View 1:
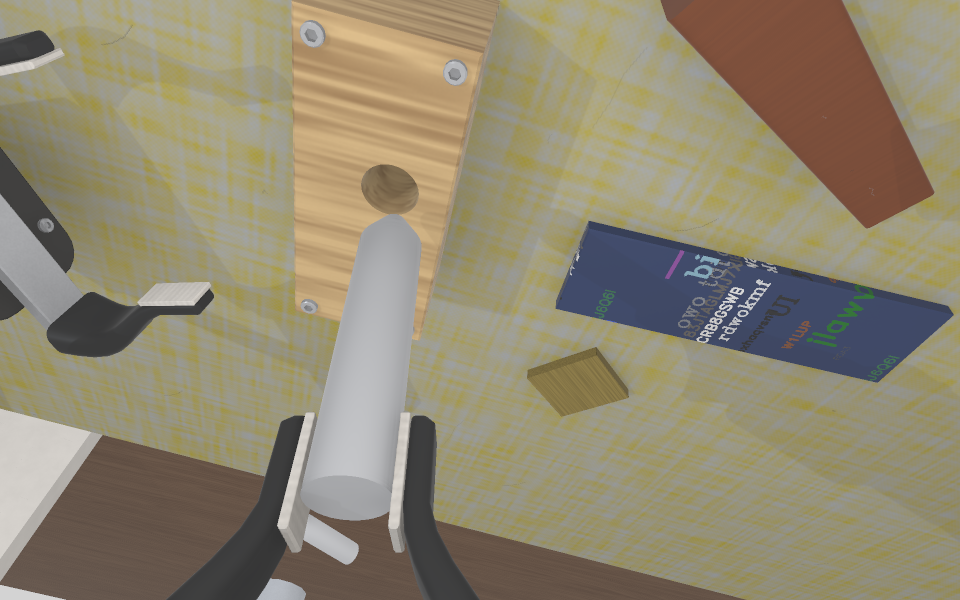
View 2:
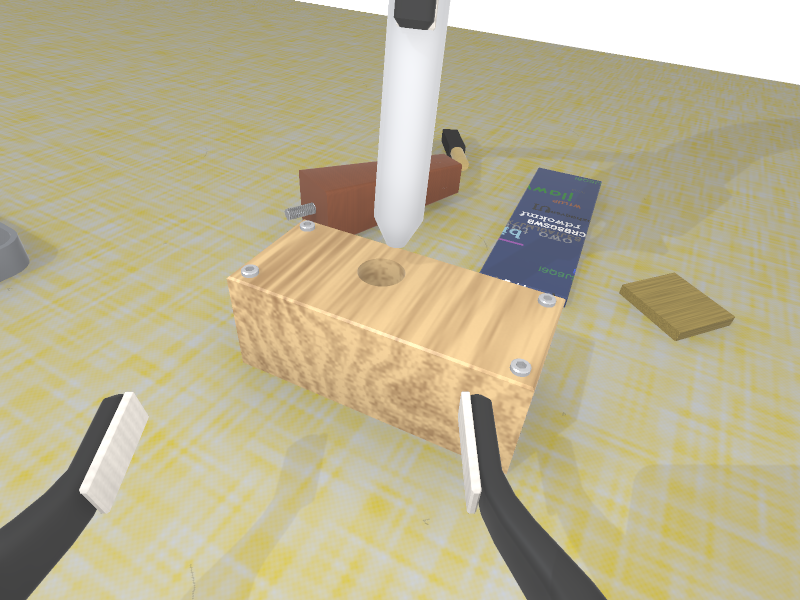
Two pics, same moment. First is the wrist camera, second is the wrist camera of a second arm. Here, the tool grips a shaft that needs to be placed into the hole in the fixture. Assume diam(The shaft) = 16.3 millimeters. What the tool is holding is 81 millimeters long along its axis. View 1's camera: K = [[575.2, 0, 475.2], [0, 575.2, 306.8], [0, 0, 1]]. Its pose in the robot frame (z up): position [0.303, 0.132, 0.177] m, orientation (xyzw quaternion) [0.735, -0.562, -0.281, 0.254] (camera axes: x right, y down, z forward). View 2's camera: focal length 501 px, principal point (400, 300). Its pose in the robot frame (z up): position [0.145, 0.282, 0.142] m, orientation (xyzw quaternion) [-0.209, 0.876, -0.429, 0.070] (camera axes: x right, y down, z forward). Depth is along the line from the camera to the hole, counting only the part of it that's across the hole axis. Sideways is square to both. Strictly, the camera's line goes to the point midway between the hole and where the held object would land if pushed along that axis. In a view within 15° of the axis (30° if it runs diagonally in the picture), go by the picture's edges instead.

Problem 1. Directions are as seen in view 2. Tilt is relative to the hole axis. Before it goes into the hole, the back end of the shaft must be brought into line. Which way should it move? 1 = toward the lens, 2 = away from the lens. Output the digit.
1
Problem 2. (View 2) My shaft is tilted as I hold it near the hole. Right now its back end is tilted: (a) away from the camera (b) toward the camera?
a
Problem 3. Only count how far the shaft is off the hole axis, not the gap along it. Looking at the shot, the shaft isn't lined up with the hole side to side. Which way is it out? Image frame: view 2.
Right
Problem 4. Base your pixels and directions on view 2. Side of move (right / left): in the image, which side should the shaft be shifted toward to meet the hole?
Left
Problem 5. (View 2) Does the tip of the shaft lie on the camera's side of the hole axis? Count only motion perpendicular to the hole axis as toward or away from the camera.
No
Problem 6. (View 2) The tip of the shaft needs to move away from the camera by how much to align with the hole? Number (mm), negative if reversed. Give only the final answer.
-2.4
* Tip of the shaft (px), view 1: (394, 223)
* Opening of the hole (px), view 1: (389, 190)
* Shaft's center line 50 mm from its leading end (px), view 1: (370, 363)
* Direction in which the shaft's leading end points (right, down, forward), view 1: [0.00, -0.70, 0.72]
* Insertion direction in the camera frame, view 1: [0.13, -0.69, 0.71]
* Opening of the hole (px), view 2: (381, 272)
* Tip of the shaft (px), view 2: (395, 243)
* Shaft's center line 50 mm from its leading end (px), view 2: (411, 85)
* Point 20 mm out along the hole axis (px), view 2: (383, 221)
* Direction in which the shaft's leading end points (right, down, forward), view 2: [-0.09, 0.85, 0.52]
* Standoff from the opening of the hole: 10.2 mm
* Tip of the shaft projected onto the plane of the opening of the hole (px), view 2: (394, 268)
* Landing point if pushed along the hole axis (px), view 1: (402, 202)
